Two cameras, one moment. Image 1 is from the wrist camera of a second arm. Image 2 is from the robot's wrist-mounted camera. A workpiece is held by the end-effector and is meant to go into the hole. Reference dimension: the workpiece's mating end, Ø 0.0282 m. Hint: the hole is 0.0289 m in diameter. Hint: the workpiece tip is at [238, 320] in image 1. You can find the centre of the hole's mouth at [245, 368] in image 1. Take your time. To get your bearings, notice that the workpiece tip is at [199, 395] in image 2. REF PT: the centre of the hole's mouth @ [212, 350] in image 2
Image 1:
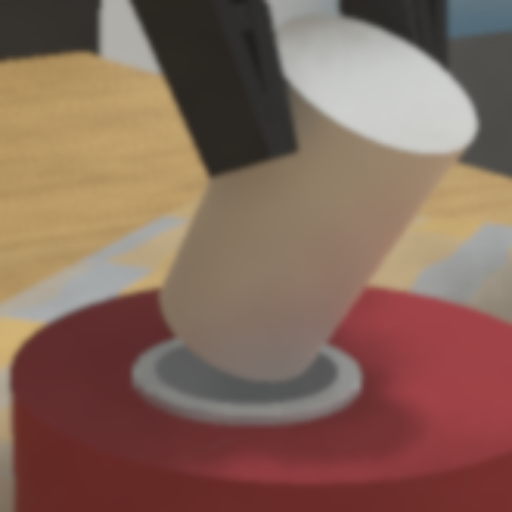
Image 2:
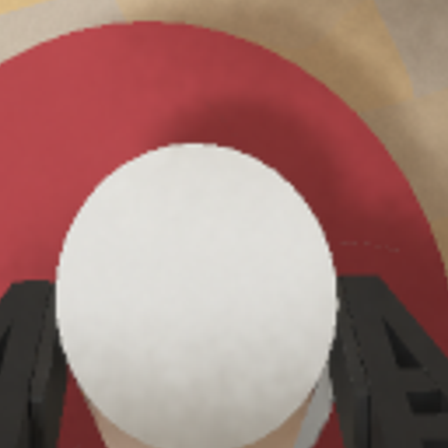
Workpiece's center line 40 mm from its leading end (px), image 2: [195, 292]
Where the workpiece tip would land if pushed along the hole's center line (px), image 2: [199, 380]

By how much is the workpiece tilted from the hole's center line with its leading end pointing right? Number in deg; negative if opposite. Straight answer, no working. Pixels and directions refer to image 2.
1
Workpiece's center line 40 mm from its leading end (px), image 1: [365, 99]
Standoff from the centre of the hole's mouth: 7 mm
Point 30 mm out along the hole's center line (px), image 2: [217, 423]

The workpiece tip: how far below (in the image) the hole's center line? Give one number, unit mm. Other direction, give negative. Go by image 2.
4

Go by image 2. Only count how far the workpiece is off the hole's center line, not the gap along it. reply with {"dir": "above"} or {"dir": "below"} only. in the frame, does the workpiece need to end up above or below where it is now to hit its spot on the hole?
{"dir": "above"}
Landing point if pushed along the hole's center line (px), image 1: [235, 359]
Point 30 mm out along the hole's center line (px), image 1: [258, 174]

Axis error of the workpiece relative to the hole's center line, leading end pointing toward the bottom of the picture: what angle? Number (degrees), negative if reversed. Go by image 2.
29

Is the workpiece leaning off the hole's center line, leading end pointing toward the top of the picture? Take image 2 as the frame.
No
